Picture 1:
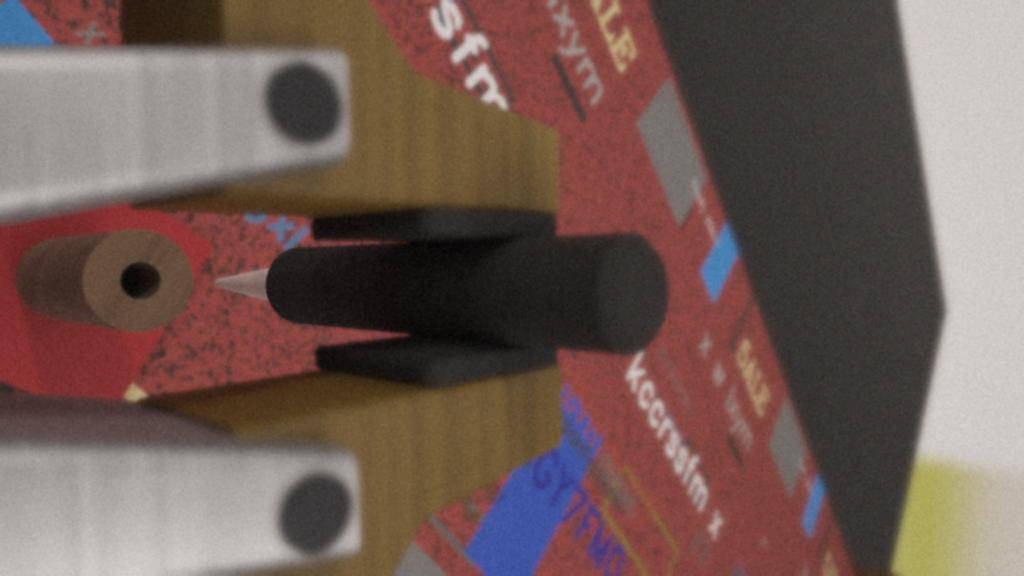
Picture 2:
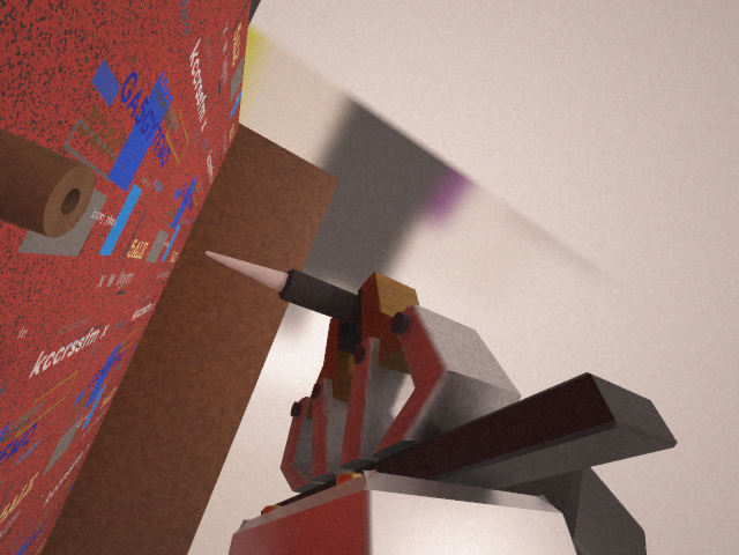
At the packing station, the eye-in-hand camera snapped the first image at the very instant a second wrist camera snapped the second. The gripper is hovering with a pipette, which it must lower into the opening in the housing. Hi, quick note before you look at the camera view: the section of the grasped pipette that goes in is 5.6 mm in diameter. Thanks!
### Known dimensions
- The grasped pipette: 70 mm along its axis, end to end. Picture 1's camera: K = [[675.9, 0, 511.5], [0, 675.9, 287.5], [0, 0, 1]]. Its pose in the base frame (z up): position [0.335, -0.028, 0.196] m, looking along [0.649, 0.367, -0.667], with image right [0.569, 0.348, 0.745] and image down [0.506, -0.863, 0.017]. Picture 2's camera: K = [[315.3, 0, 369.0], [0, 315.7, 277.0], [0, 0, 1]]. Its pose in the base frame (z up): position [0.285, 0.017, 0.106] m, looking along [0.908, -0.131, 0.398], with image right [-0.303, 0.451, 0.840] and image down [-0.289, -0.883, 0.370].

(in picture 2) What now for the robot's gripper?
It's lined up and straight, so guide it straight in.
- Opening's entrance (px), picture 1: (140, 280)
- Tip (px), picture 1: (218, 283)
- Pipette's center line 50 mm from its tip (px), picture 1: (461, 289)
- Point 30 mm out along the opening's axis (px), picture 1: (221, 282)
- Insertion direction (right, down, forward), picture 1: [-0.75, -0.02, 0.67]
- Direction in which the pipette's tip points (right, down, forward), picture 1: [-0.75, -0.02, 0.67]
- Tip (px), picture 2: (206, 252)
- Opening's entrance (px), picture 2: (71, 201)
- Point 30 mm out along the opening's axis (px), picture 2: (211, 255)
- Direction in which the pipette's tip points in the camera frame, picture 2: [-0.84, -0.37, -0.40]
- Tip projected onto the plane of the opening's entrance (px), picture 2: (71, 201)
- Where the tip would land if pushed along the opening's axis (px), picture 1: (142, 281)
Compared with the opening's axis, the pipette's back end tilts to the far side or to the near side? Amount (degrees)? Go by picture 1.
0.0°
